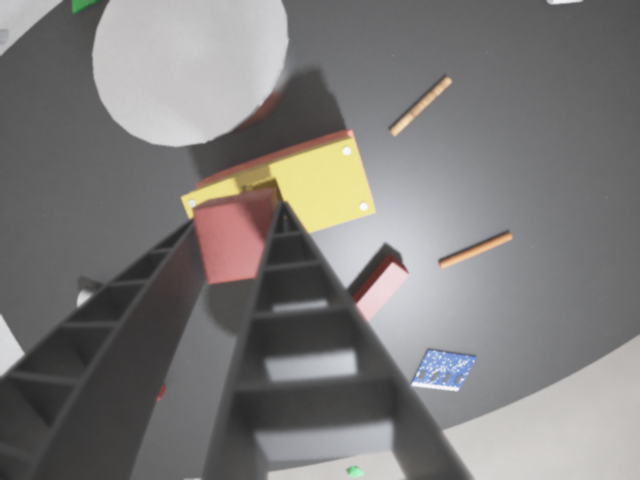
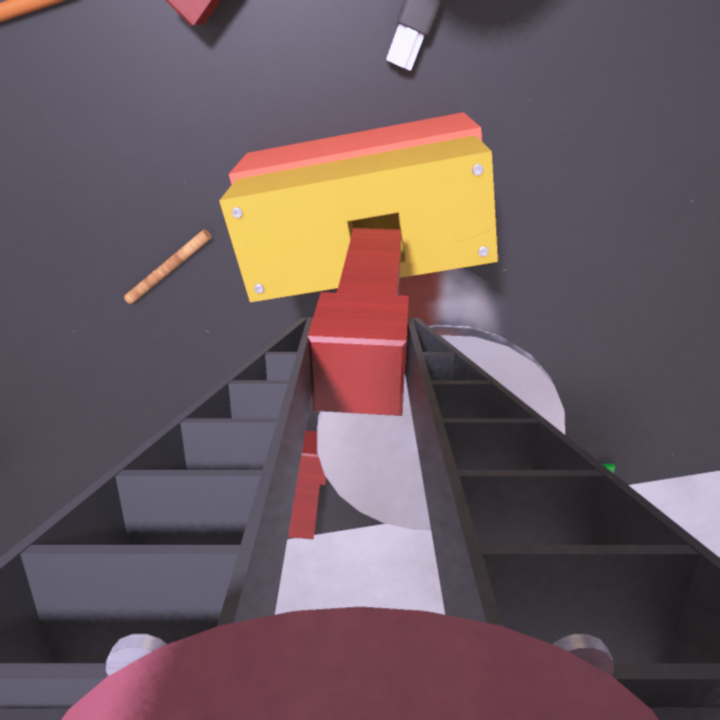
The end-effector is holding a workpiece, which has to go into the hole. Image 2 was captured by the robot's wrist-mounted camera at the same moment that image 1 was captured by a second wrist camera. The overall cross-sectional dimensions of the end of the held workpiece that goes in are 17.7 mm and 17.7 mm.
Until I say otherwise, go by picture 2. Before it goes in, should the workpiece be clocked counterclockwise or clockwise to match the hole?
counterclockwise

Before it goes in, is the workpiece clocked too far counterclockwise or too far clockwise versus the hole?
clockwise

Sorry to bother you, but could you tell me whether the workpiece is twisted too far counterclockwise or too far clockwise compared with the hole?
Clockwise

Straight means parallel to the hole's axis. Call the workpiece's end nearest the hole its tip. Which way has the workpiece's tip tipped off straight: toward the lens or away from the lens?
Toward the lens, by 4°.

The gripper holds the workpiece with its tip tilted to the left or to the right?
The tip is tilted to the right.

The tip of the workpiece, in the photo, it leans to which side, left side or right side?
right

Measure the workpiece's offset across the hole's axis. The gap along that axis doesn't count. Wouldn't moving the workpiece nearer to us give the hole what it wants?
No

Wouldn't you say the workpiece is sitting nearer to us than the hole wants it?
Yes
